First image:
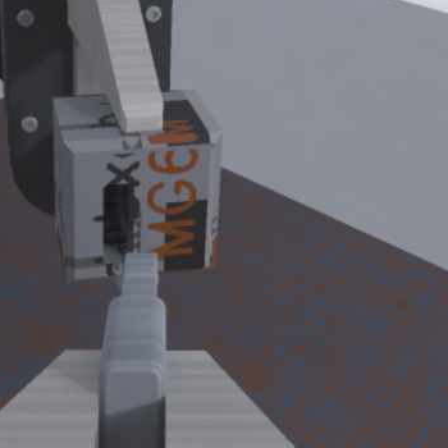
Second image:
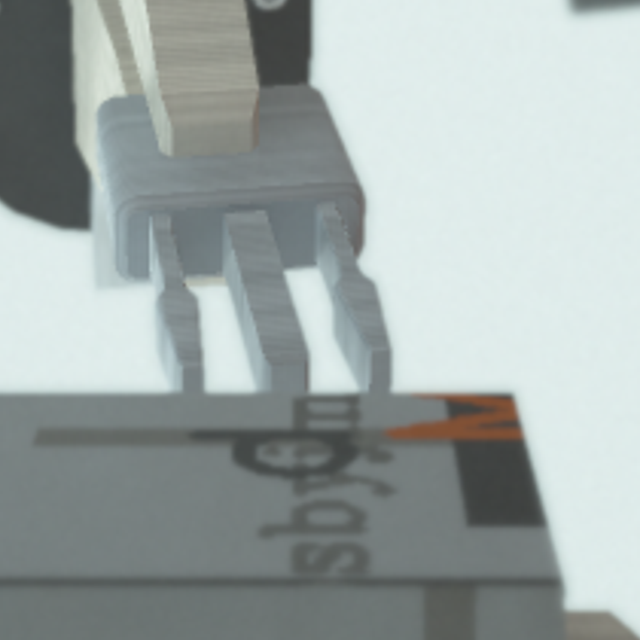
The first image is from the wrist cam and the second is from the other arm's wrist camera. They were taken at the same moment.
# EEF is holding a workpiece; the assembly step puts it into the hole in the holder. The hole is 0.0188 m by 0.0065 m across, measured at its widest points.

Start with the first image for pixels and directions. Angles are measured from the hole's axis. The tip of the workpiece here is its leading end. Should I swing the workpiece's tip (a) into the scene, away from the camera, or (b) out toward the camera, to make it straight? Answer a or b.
b
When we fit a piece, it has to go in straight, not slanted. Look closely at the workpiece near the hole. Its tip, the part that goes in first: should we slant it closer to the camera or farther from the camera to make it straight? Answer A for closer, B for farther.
A
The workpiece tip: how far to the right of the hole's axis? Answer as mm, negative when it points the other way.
0.1
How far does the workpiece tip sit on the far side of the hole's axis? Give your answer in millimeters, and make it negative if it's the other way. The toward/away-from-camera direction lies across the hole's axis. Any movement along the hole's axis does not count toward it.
0.3
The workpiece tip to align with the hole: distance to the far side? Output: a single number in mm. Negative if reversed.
-0.3
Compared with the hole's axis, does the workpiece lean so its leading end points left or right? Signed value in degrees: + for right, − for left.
9.1
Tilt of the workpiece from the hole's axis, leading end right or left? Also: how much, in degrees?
right, 9.1°
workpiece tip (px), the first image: (141, 295)
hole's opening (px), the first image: (118, 224)
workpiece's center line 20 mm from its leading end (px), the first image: (137, 350)
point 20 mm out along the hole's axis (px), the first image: (135, 278)
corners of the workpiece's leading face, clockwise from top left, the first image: (125, 252), (157, 253), (156, 336), (125, 336)
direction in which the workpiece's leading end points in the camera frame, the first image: [-0.02, -0.19, 0.98]
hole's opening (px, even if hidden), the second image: (280, 543)
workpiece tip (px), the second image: (287, 390)
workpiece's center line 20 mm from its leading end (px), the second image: (248, 254)
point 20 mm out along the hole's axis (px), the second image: (283, 415)
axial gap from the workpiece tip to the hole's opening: 25.0 mm
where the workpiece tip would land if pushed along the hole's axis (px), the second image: (284, 545)
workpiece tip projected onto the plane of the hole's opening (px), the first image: (119, 225)
